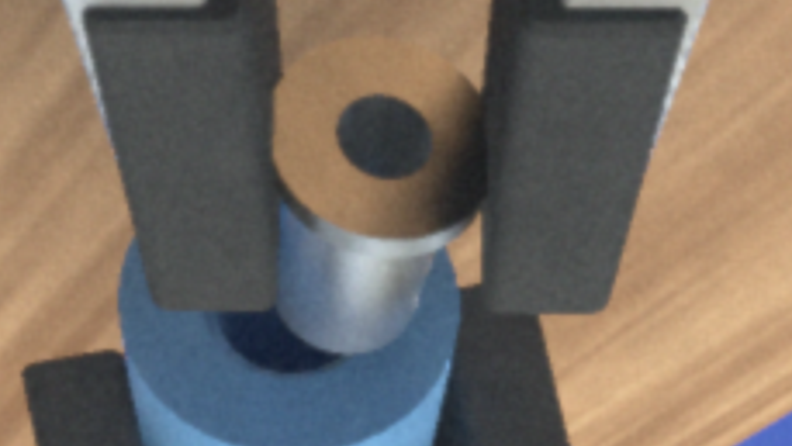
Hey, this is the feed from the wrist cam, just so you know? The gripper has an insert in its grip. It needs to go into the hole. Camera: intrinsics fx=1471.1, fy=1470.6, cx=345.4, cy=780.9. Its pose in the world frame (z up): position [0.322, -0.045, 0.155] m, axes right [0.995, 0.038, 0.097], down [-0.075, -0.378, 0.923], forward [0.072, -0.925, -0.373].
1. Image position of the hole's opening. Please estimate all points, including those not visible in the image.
[289, 299]

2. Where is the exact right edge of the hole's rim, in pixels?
[363, 304]

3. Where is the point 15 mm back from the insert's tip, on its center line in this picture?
[376, 167]

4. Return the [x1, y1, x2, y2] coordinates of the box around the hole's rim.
[215, 233, 363, 365]

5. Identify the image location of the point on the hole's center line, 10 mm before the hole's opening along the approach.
[291, 224]

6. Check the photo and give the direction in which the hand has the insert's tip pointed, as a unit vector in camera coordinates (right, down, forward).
[-0.15, 0.24, 0.96]

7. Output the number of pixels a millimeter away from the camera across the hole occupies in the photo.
10.9

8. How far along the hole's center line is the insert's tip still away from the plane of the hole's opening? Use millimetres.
2 mm

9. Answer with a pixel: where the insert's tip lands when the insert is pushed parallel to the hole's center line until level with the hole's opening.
[342, 304]

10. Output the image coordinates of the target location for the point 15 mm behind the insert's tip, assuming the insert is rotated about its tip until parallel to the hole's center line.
[354, 165]

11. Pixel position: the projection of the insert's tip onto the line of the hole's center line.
[290, 281]

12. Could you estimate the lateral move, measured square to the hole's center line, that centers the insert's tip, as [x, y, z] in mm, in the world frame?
[-4.3, 0.1, -0.7]

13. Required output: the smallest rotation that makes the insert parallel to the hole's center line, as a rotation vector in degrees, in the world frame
[-1, -1, 6]

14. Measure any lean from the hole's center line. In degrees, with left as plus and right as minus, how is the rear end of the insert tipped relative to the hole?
-6°

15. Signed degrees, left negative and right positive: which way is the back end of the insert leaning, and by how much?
+6°

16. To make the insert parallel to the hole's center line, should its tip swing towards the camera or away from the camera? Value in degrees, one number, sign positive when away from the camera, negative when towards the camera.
0

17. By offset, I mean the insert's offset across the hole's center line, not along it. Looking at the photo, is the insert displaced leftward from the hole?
No

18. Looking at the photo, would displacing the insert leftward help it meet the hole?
Yes

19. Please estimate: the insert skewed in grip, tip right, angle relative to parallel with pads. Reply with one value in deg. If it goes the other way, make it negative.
-10
